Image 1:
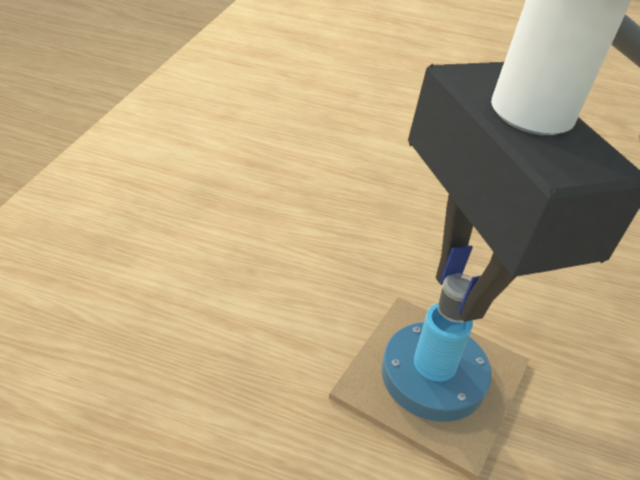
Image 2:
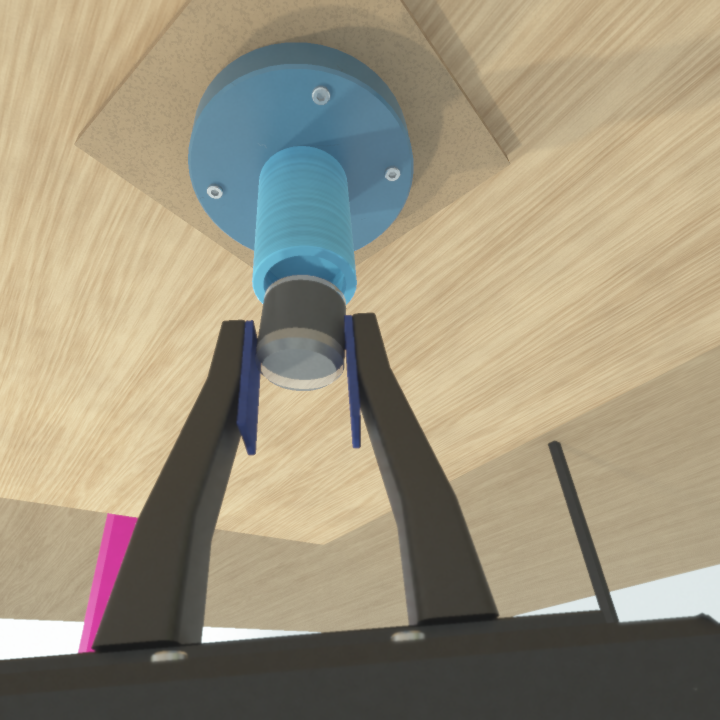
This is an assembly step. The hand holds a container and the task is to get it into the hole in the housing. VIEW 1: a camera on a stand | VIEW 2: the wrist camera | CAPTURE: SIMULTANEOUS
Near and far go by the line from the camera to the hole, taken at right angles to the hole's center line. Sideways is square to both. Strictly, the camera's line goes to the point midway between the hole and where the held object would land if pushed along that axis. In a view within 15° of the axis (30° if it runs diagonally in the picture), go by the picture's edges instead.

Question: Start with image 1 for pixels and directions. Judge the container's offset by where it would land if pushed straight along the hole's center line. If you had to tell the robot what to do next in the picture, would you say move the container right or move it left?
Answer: I'd say move it left.

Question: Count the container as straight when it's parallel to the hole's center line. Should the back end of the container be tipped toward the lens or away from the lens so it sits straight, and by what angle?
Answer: Toward the lens, 3°

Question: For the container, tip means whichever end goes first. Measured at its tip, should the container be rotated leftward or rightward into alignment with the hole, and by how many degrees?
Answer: Leftward, 3°

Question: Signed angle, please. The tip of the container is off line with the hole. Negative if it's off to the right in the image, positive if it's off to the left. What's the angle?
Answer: -3°

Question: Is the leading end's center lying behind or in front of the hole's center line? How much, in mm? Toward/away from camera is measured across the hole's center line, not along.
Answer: Behind, 1.1 mm
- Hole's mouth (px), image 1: (449, 319)
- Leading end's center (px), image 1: (455, 311)
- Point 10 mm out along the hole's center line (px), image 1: (453, 309)
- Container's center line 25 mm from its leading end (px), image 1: (462, 283)
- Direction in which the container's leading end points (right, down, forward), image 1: [-0.05, 0.78, 0.62]
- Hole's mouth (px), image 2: (305, 286)
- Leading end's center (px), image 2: (305, 299)
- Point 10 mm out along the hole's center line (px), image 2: (305, 311)
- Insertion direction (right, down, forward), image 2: [-0.07, -0.81, 0.59]
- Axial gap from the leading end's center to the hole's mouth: 7.0 mm
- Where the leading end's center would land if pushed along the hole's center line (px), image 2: (305, 281)
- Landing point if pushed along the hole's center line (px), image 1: (452, 318)

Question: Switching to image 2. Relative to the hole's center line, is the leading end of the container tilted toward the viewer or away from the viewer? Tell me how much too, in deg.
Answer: Toward, 1 degree

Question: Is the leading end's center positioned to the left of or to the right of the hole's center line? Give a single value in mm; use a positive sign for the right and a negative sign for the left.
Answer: +0.1
